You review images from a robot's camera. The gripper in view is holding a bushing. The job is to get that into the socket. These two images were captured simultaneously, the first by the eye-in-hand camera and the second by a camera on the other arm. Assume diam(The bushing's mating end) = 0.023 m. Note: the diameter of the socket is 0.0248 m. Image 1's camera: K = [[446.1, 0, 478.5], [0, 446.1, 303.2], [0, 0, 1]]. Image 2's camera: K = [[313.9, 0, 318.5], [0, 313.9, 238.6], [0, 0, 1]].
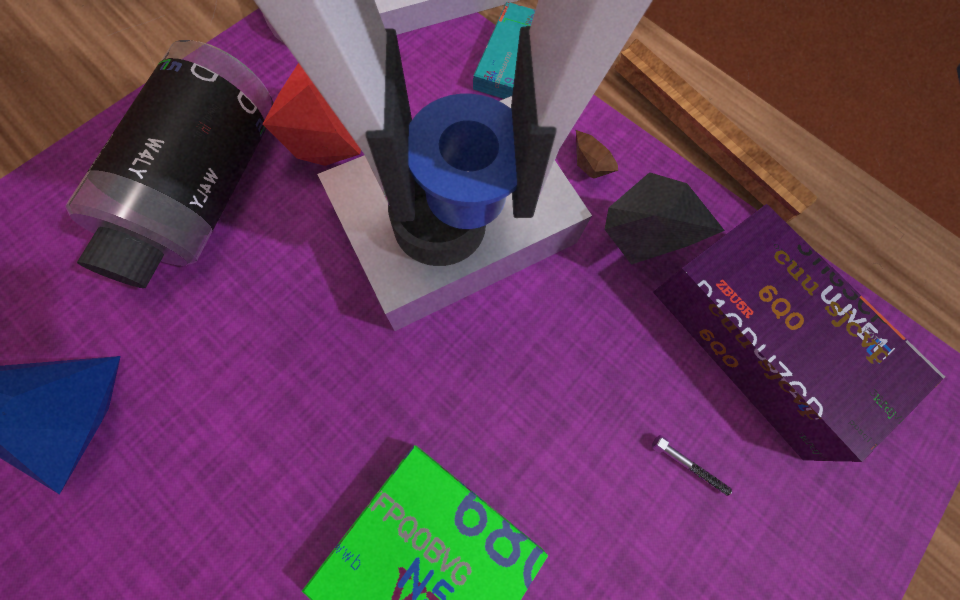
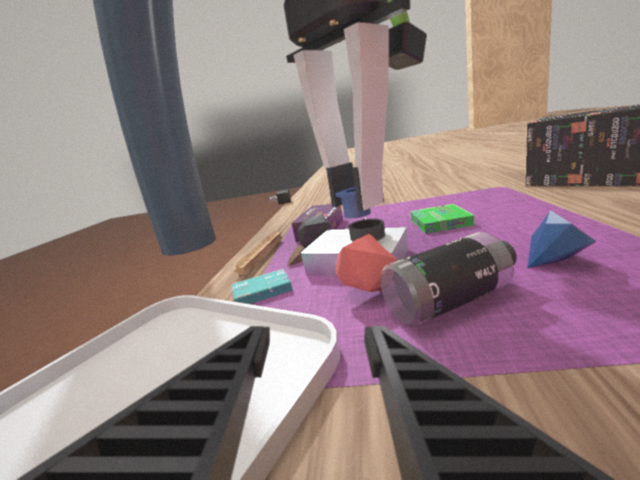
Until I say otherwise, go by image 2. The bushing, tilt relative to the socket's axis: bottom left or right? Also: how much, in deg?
0.5° right
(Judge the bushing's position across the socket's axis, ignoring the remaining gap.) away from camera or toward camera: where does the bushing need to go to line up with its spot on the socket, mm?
toward camera, 6.3 mm
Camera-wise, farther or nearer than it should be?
Farther
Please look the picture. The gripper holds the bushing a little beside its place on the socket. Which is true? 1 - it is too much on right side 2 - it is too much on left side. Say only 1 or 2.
2
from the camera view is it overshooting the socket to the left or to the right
to the left
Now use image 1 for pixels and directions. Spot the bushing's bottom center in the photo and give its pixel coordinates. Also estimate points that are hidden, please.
(466, 192)
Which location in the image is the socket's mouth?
(438, 205)
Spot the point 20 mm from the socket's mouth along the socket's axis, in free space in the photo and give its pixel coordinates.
(434, 164)
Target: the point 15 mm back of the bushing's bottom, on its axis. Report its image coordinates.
(468, 160)
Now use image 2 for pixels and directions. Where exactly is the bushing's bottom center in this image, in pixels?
(357, 214)
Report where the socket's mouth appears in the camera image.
(365, 223)
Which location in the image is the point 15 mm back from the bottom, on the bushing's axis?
(355, 197)
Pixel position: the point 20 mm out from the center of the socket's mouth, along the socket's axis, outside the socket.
(362, 200)
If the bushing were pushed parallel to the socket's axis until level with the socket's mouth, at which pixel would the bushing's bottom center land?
(359, 222)
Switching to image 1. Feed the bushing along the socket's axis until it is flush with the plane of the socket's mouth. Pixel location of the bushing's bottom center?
(465, 206)
